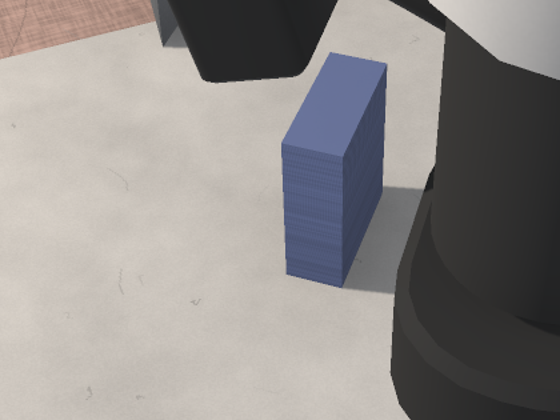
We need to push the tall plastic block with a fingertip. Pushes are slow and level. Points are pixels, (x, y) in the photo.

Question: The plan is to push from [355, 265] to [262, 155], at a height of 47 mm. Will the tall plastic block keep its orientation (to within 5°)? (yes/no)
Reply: no
